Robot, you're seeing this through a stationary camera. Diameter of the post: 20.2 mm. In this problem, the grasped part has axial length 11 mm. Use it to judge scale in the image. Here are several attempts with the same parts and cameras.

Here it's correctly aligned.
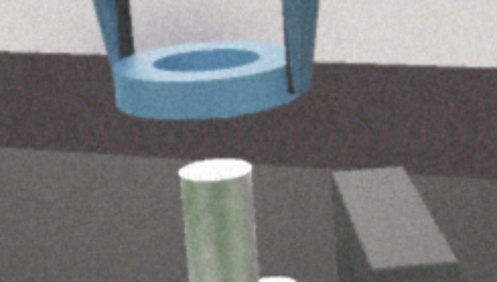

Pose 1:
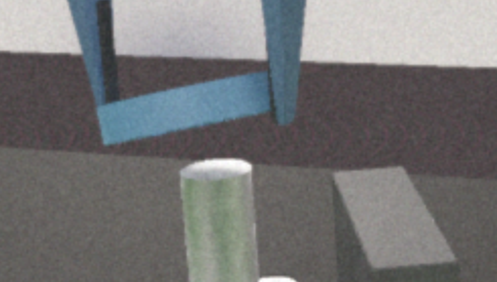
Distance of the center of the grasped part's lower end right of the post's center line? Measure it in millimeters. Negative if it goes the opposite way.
-4
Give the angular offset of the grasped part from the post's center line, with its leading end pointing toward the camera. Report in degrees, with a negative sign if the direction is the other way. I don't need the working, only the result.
+14
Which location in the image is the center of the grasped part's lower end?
[195, 126]

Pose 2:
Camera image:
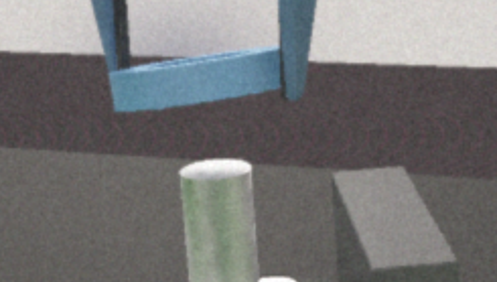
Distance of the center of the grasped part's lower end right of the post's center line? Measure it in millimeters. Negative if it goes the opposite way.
-1
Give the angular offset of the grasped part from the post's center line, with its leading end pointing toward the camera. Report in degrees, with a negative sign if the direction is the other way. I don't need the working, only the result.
+9
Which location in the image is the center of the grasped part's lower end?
[205, 96]

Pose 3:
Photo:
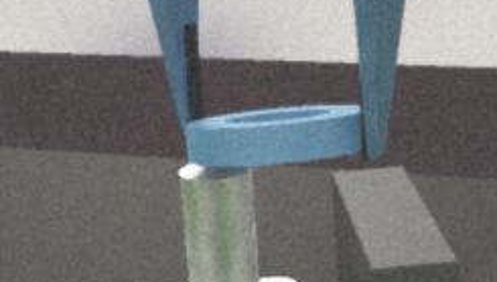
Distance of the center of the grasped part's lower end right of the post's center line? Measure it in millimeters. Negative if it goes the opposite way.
+19
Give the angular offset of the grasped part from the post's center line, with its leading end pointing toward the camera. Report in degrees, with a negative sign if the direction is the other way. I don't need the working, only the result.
+9
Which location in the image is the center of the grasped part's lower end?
[281, 153]

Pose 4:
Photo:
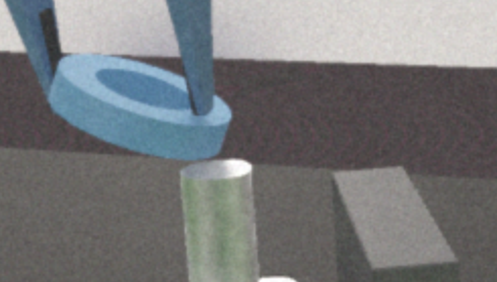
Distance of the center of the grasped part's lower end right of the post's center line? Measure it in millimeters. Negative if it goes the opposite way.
-22
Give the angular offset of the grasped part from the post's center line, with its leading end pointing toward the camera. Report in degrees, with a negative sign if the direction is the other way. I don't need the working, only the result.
-5
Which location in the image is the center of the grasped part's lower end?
[135, 122]

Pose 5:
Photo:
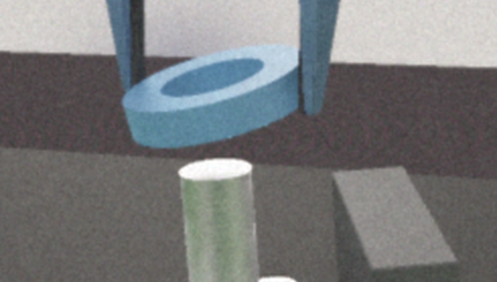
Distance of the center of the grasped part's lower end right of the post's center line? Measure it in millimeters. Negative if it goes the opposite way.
+3
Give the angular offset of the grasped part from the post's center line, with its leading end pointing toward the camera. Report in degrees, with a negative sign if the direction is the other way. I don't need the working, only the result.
-3
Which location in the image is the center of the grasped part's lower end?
[222, 112]

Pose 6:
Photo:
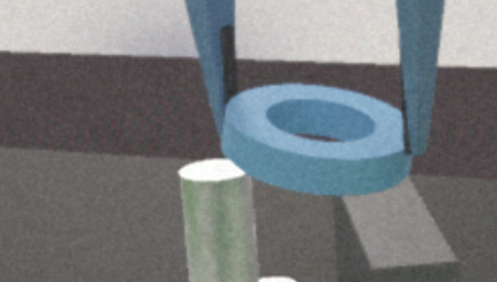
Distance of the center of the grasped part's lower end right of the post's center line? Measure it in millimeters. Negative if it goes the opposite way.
+28
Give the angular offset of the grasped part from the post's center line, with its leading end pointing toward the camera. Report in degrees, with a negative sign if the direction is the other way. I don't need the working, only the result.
-8
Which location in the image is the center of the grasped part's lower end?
[315, 155]

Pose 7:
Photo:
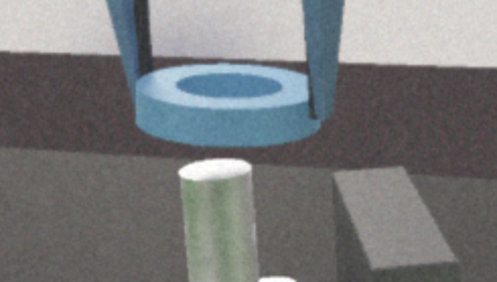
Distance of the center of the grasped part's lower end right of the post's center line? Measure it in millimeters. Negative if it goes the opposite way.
+5
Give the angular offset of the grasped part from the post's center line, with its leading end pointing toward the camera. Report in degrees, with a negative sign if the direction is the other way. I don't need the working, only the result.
-1
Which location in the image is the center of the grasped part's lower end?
[228, 122]
